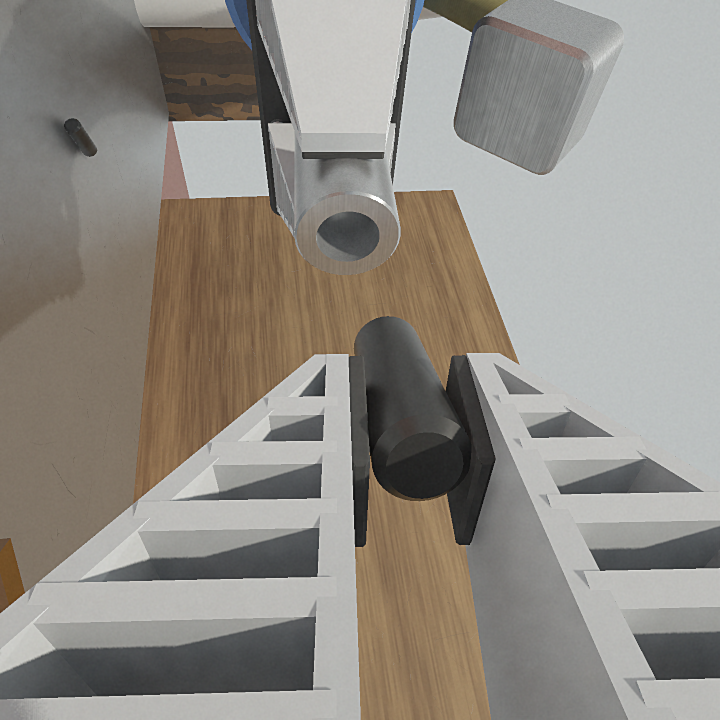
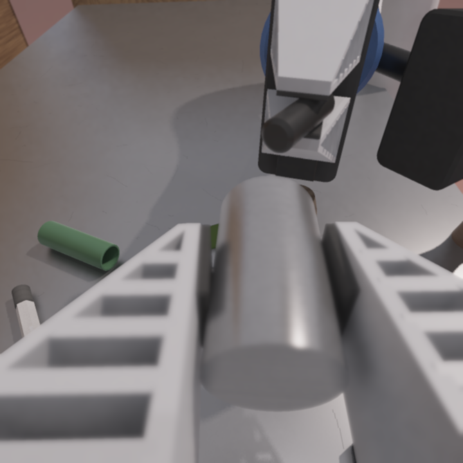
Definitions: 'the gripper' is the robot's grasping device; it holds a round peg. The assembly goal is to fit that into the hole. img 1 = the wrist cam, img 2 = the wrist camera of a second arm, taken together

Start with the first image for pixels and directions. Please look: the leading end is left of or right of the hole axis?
right
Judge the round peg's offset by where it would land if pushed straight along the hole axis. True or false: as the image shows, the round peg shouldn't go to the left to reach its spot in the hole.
False
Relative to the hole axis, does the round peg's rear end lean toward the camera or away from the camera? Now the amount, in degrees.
30.1° toward
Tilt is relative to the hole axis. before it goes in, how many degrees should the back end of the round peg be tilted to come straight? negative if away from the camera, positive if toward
-30.1°
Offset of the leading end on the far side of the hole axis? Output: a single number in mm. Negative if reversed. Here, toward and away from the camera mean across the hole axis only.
-2.0
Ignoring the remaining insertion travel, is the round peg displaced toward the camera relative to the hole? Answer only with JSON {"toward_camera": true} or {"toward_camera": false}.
{"toward_camera": true}
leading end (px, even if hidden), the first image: [385, 344]
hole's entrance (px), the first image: [347, 237]
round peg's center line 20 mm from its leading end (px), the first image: [405, 406]
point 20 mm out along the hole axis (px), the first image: [355, 318]
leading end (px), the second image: [275, 137]
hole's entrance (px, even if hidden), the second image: [267, 214]
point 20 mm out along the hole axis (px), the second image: [265, 165]
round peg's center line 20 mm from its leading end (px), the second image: [306, 113]
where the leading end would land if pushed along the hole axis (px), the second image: [280, 199]
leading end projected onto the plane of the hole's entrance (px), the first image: [370, 226]
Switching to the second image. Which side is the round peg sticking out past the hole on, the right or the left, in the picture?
right
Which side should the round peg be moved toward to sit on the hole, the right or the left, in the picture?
left
